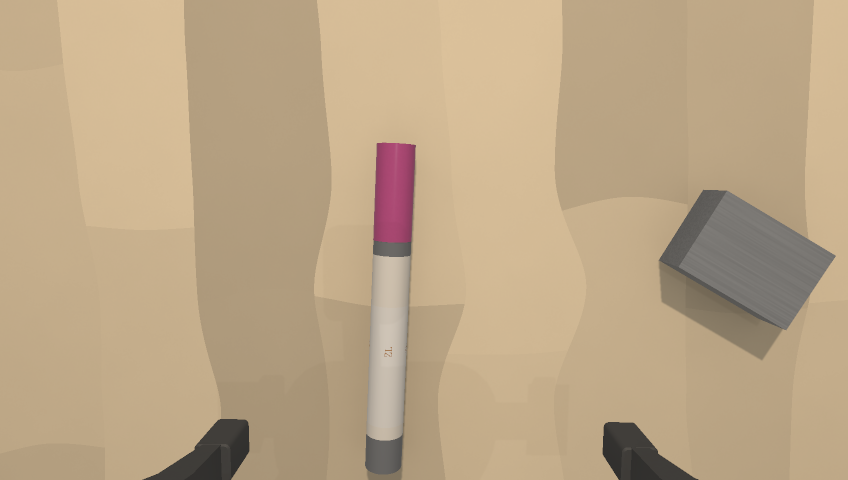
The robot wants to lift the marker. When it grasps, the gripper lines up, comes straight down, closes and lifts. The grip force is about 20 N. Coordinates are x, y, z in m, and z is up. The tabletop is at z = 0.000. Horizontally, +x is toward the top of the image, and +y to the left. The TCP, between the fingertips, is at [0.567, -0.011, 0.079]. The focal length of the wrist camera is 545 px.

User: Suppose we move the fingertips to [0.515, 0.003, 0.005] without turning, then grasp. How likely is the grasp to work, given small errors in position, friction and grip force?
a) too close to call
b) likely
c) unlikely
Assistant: a

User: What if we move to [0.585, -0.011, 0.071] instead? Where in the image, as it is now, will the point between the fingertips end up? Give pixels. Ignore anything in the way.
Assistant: [425, 368]

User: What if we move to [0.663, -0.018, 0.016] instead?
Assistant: [442, 134]

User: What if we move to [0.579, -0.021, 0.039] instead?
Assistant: [452, 356]

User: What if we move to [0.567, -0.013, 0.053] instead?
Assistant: [429, 402]
